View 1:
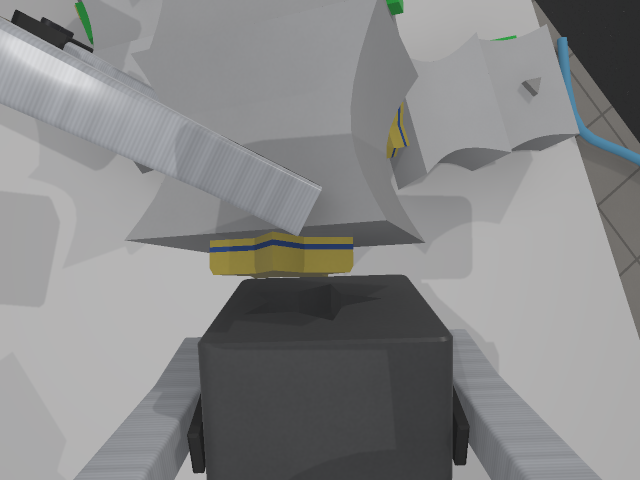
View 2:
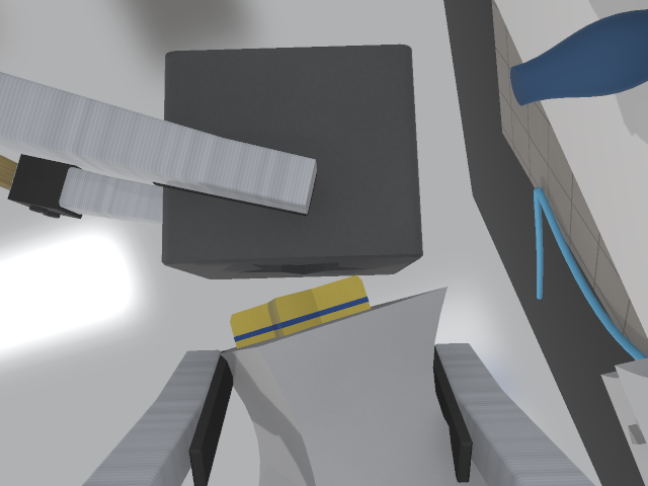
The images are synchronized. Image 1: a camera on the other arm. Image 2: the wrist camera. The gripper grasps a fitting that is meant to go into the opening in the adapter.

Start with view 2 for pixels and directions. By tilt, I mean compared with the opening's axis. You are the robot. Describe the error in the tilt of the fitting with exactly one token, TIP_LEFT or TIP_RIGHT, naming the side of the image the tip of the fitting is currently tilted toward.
TIP_LEFT
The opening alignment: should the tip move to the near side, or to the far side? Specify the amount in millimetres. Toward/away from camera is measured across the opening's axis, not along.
5.4 mm to the far side
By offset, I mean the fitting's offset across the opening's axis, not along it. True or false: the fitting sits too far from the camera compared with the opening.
False
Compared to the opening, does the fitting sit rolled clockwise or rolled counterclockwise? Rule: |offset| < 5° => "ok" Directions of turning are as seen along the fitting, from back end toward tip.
clockwise
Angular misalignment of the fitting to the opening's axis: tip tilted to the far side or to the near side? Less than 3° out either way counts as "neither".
neither
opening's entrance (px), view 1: (308, 300)
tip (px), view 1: (284, 274)
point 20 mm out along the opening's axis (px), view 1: (305, 213)
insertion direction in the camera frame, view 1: [0.03, 0.99, 0.14]
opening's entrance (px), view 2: (301, 268)
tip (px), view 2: (298, 294)
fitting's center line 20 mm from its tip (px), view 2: (324, 380)
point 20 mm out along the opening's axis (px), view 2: (303, 353)
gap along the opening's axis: 6.3 mm
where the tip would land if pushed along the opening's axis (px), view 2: (298, 266)
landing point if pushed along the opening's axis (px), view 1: (285, 301)
